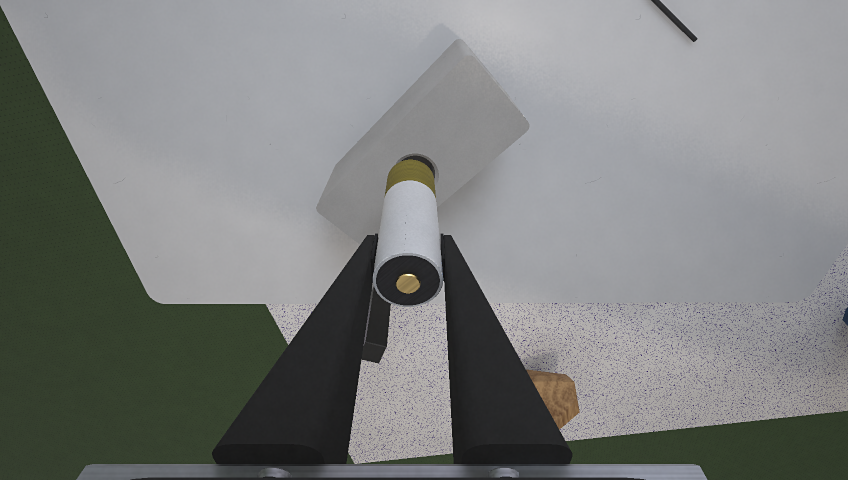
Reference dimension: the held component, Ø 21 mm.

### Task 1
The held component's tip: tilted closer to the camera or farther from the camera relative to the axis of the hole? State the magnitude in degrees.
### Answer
farther, 1°

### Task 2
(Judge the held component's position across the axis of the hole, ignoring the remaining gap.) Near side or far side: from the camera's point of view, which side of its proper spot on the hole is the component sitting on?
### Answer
Near side

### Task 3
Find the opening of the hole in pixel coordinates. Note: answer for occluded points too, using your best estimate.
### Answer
[415, 175]

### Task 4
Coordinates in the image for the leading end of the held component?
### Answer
[410, 181]

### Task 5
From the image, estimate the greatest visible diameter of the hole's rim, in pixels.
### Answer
40 px

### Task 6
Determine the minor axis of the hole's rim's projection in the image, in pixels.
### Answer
36 px

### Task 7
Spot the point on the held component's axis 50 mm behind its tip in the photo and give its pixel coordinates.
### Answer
[409, 244]

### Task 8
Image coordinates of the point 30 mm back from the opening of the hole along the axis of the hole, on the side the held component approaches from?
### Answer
[414, 202]

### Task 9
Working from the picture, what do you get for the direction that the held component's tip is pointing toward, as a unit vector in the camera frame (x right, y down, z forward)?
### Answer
[-0.02, -0.54, 0.84]

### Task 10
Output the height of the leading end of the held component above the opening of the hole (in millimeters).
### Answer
35.9 mm

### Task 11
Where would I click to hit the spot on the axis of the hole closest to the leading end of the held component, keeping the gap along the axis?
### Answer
[414, 208]

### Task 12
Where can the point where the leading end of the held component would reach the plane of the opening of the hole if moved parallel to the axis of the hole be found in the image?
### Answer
[412, 151]
